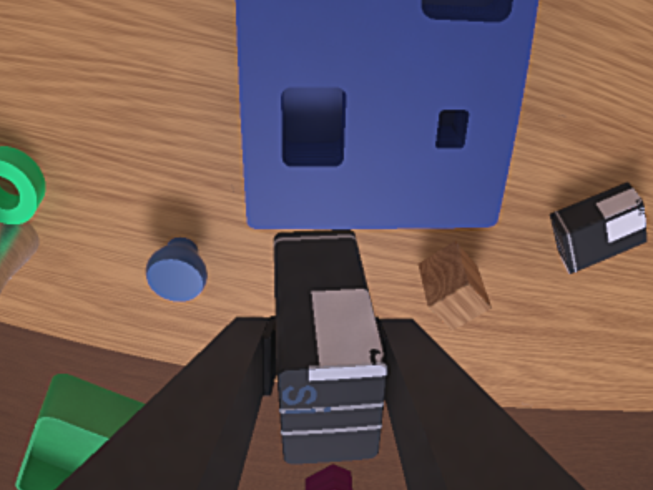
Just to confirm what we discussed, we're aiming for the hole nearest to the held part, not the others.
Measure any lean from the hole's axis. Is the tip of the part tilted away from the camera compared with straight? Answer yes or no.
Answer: yes
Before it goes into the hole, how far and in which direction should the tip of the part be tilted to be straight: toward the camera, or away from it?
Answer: 5° toward the camera
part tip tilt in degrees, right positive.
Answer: -3
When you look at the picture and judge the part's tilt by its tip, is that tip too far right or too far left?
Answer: The tip is too far left.
